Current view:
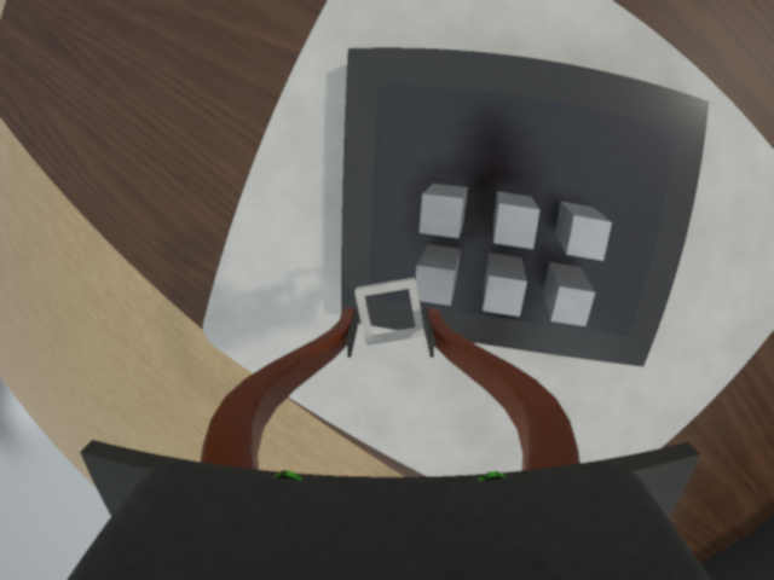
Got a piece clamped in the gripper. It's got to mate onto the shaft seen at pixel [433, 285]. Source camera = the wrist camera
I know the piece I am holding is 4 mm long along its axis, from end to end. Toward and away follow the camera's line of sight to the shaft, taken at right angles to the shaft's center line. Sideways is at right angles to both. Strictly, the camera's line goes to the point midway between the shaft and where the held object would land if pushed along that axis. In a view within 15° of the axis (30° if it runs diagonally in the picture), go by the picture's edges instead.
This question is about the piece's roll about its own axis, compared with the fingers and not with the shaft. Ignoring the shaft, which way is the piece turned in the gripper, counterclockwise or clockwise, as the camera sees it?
It's turned counterclockwise in the gripper.

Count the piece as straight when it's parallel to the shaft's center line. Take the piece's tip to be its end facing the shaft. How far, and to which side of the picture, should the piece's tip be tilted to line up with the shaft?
9.7° to the right

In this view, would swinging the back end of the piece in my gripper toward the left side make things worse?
No

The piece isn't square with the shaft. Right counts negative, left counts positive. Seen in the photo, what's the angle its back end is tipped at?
-9.7°

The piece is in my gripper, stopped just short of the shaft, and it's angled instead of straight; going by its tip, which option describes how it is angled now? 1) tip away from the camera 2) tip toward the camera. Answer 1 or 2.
1

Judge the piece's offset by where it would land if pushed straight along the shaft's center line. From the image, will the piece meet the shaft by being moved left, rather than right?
No

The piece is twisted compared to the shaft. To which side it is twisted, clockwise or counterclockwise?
Counterclockwise

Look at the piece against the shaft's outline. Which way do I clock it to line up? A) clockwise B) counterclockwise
A

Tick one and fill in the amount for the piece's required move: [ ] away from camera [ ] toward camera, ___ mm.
Toward camera, 7 mm

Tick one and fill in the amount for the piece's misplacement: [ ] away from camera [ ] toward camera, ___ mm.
Away from camera, 7 mm
